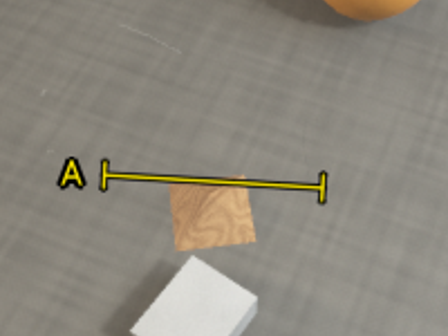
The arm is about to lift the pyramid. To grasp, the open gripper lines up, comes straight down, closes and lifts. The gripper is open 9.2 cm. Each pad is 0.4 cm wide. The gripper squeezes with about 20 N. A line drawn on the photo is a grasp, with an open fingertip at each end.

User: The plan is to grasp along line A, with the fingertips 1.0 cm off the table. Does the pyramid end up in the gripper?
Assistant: No
